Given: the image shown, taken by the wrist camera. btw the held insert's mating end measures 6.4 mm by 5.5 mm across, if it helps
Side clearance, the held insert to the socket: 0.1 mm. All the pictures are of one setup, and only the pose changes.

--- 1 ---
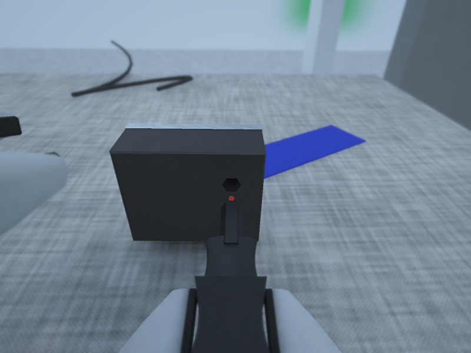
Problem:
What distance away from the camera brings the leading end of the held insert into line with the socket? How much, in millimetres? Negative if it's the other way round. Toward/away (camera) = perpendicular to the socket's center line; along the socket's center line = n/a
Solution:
0.0

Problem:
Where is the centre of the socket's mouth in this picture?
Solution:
(231, 185)

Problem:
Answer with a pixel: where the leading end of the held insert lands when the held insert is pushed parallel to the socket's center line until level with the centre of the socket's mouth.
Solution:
(231, 185)

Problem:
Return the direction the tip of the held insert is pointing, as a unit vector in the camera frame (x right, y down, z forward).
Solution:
[-0.01, -0.56, 0.83]

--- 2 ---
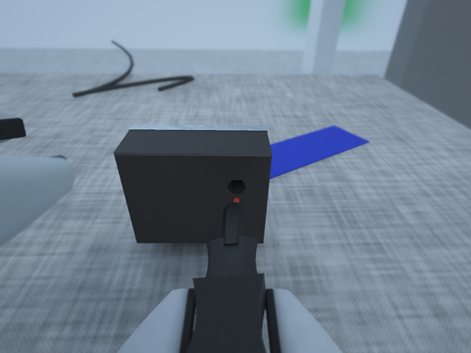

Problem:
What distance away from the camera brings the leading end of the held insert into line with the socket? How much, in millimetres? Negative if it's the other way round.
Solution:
-1.0

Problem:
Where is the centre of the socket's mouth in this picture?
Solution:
(236, 187)

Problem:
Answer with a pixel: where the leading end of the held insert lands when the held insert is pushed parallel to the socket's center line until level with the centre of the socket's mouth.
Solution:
(233, 189)

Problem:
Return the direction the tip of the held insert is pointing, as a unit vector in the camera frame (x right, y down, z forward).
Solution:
[0.01, -0.54, 0.84]

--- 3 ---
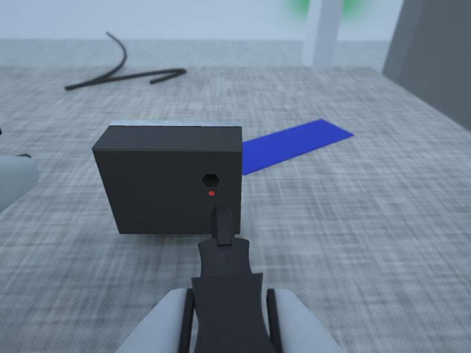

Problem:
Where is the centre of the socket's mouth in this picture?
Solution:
(210, 180)

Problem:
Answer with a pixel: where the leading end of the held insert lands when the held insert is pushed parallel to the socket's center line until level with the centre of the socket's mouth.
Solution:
(222, 181)

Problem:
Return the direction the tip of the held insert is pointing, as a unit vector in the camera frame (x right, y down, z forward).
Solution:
[-0.09, -0.52, 0.85]

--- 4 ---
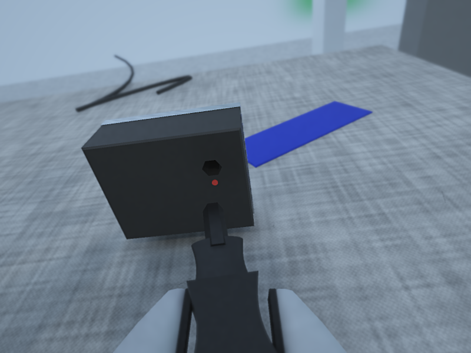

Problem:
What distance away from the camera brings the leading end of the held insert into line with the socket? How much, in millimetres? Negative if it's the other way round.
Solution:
-8.4

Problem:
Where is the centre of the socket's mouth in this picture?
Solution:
(211, 168)

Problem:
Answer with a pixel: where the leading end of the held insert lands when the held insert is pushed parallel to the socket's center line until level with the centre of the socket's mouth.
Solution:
(214, 189)

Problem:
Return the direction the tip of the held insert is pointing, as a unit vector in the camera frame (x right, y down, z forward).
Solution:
[-0.15, -0.54, 0.83]

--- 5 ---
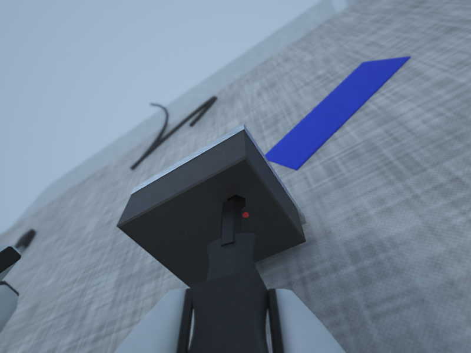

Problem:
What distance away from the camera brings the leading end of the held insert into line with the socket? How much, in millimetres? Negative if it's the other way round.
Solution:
-1.0

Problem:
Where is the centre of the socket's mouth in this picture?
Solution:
(236, 202)

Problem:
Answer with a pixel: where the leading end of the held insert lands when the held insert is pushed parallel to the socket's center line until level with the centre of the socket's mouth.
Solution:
(231, 205)

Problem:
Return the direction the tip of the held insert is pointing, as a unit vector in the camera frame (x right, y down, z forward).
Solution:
[-0.01, -0.56, 0.83]

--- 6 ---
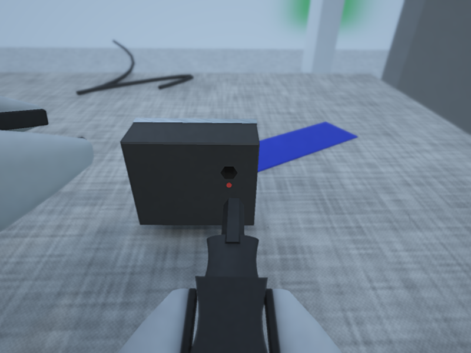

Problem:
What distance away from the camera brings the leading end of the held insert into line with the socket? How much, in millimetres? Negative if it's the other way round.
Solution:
3.8

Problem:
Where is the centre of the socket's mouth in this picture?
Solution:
(229, 172)

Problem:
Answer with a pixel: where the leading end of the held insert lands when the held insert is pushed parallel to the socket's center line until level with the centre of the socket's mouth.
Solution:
(233, 164)

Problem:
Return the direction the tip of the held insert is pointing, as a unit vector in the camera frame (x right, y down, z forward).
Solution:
[0.01, -0.59, 0.81]
